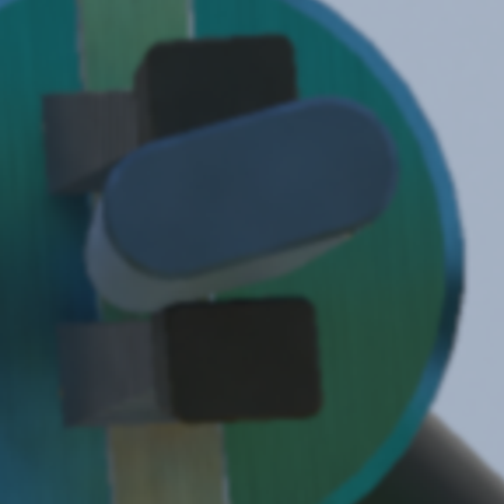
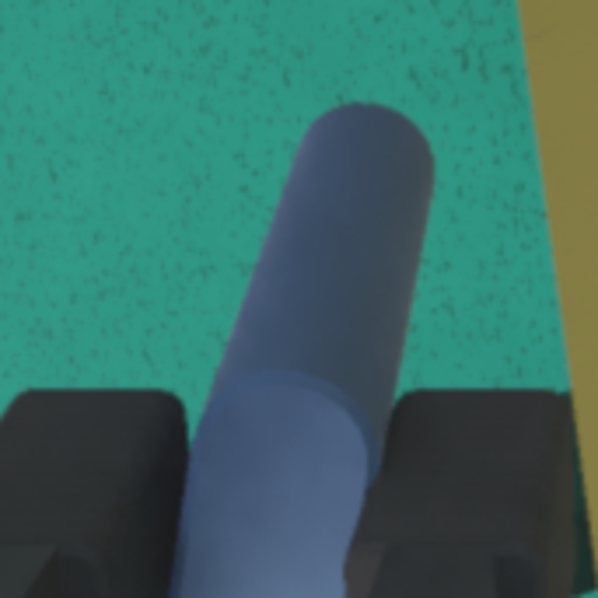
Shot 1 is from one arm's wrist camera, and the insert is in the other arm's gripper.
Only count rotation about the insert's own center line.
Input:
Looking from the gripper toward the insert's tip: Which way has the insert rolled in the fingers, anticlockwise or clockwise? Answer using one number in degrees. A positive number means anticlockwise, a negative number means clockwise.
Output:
-13
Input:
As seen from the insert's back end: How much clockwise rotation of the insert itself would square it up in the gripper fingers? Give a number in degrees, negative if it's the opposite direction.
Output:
-13
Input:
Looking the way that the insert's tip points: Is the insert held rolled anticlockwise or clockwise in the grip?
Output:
Clockwise
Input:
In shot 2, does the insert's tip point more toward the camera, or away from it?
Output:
Away
